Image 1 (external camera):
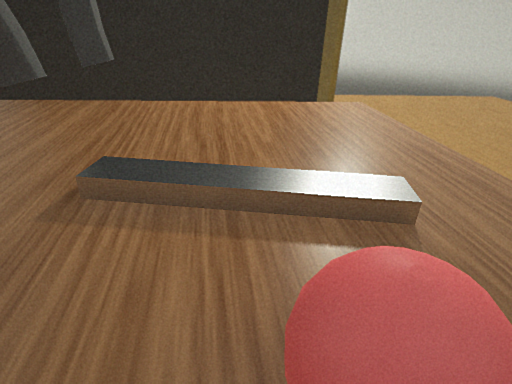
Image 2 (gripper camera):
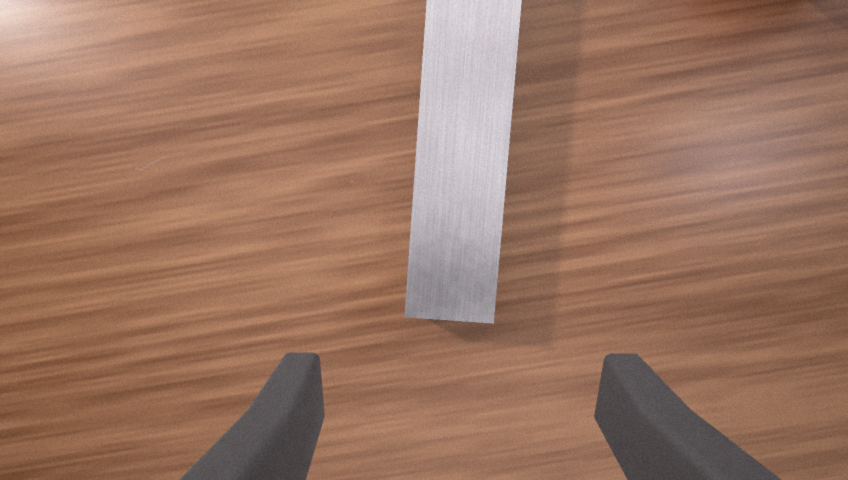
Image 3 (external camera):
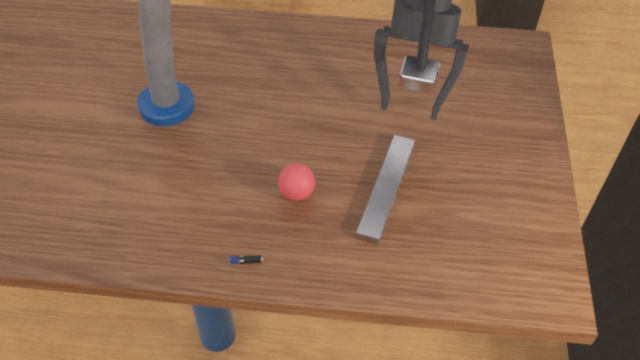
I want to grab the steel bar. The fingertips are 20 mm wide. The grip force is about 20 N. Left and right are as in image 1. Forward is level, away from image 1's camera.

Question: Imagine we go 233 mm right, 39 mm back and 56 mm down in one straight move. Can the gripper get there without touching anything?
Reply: Yes
